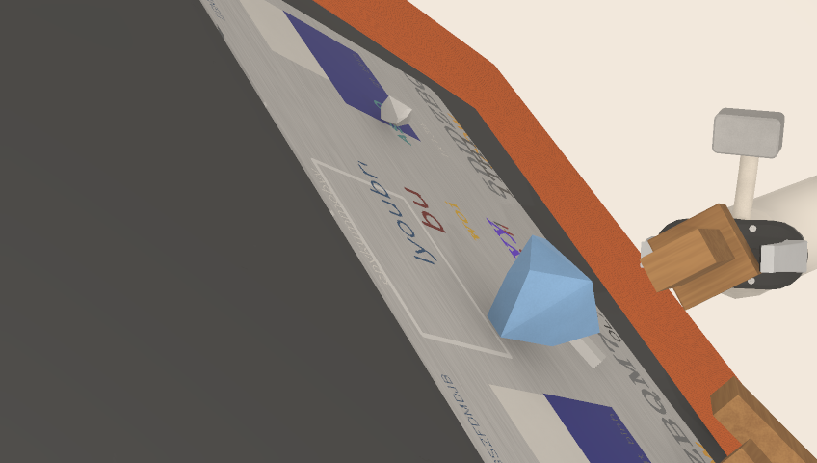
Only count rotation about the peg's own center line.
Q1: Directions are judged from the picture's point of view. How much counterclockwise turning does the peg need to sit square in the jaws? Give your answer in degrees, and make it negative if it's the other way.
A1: -30
